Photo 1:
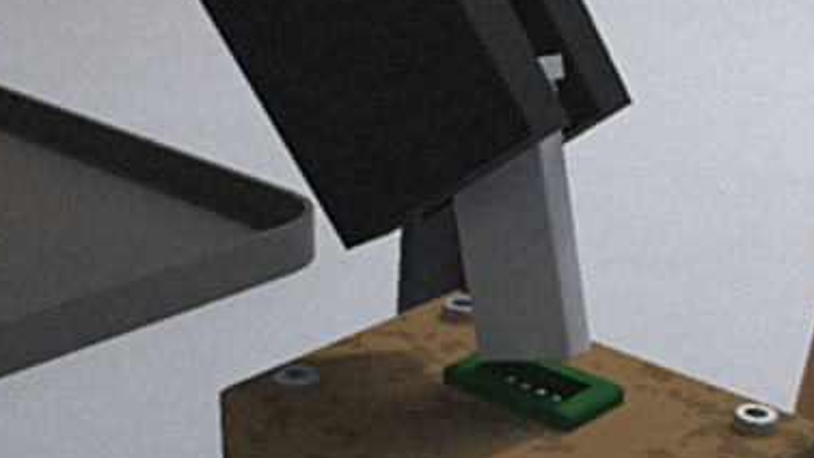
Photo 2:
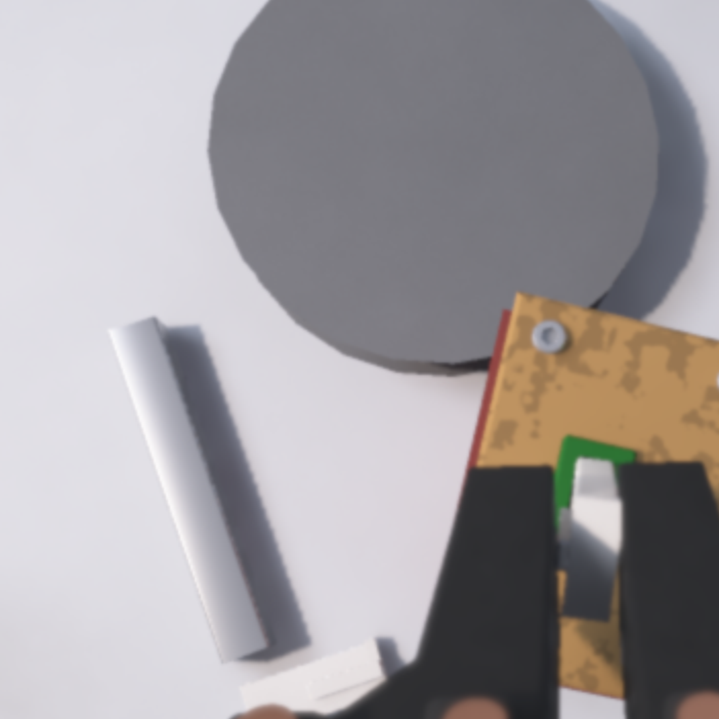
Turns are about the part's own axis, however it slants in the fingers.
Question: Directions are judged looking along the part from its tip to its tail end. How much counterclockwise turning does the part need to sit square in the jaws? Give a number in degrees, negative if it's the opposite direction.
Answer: -8.4
